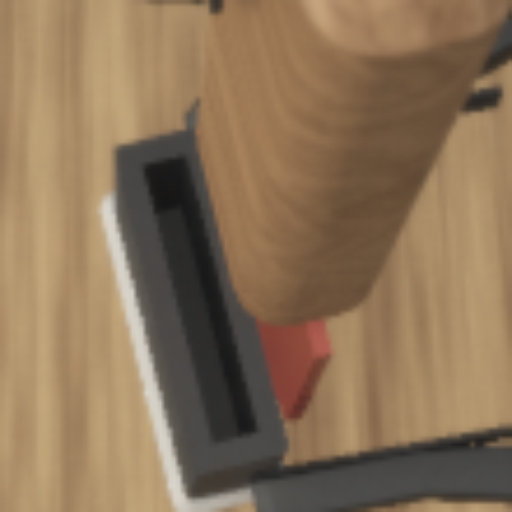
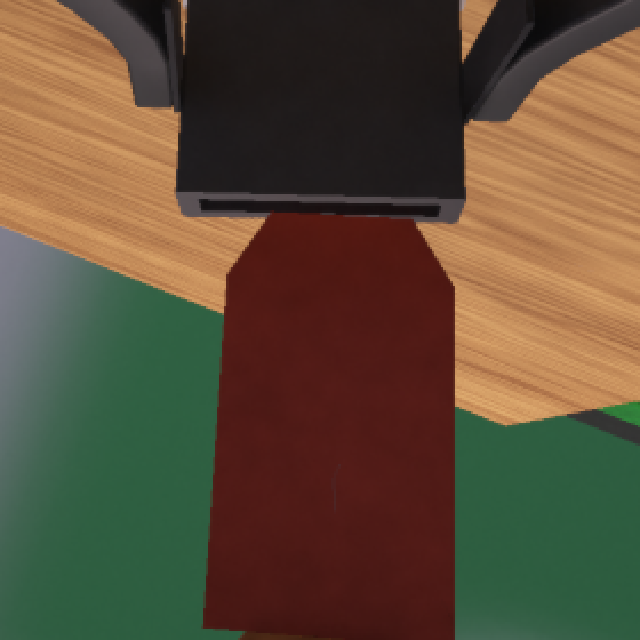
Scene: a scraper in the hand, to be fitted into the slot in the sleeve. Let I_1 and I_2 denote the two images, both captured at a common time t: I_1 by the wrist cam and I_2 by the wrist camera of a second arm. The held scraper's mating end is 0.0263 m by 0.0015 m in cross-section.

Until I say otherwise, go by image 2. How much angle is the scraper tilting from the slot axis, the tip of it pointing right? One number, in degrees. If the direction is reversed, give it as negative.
1

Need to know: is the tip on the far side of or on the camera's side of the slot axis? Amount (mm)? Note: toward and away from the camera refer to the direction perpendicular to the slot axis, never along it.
5.2 mm to the camera's side

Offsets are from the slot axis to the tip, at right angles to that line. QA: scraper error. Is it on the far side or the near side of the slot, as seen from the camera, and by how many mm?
Near side, 5.2 mm

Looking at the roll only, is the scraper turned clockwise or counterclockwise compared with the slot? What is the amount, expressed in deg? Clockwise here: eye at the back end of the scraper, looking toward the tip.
1° clockwise
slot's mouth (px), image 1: [199, 296]
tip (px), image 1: [256, 305]
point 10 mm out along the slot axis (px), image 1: [202, 279]
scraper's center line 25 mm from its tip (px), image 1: [270, 255]
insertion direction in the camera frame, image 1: [-0.01, 0.30, 0.95]
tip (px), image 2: [341, 216]
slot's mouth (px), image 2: [318, 208]
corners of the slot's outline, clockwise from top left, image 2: [198, 199], [441, 205], [438, 216], [201, 210]
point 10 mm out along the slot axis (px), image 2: [317, 287]
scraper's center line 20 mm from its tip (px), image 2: [336, 385]
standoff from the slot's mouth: 2.6 mm
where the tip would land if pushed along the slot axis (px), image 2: [341, 195]
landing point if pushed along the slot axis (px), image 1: [255, 310]
